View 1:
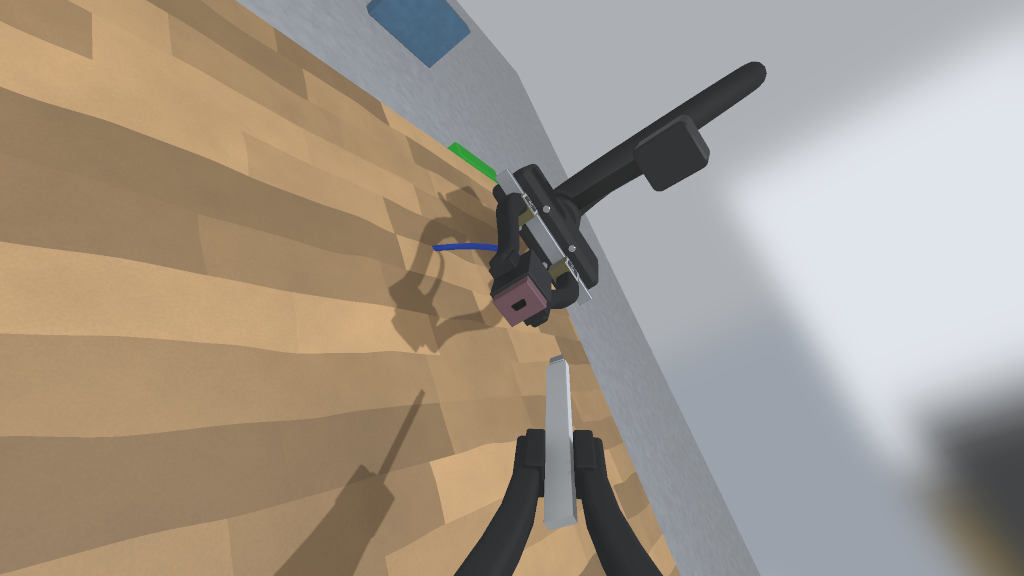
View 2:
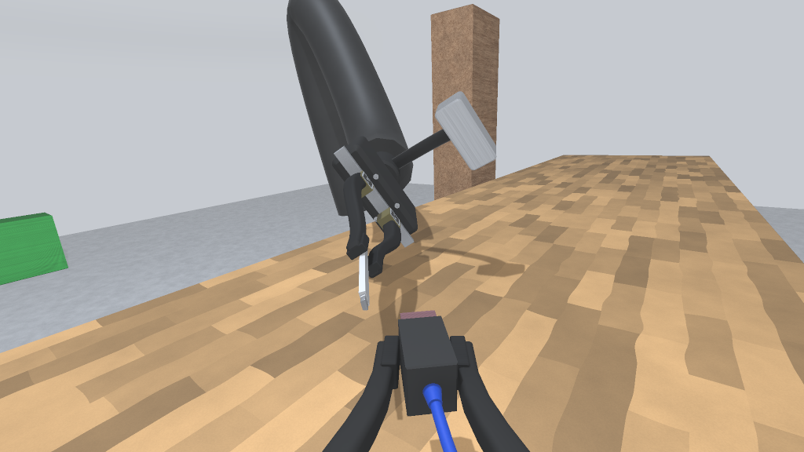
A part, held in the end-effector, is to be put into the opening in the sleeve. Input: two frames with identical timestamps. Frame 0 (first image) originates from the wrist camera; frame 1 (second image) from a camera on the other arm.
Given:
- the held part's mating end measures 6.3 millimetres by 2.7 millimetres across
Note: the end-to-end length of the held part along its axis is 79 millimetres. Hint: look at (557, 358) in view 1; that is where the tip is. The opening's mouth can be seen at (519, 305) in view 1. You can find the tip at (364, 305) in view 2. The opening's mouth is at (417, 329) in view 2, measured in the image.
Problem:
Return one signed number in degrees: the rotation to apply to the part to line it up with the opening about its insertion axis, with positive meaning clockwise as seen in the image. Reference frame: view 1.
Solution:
-10
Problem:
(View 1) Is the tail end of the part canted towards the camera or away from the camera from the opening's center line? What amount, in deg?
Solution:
0 degrees
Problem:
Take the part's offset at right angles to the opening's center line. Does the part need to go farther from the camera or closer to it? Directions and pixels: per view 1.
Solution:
Closer to the camera, by 16 mm.
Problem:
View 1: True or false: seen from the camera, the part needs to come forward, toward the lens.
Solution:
True
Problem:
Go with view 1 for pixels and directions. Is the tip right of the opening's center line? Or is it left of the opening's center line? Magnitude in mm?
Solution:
right, 18 mm
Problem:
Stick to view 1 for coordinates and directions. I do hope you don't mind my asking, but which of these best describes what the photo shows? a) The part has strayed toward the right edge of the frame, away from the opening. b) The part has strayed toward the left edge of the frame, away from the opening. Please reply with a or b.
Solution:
a
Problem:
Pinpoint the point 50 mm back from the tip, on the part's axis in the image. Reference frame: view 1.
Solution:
(559, 444)
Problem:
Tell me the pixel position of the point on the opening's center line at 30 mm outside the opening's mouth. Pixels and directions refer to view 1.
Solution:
(513, 341)
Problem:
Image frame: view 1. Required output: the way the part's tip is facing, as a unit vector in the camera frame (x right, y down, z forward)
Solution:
[0.08, -0.43, 0.90]
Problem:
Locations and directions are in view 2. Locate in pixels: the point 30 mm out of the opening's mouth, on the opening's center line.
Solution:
(409, 295)
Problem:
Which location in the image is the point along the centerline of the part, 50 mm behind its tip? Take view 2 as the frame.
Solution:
(363, 261)
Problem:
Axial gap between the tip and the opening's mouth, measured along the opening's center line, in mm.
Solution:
16 mm
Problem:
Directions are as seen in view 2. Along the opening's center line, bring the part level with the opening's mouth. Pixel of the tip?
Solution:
(364, 324)
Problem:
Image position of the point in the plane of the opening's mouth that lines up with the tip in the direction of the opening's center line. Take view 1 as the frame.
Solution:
(557, 338)
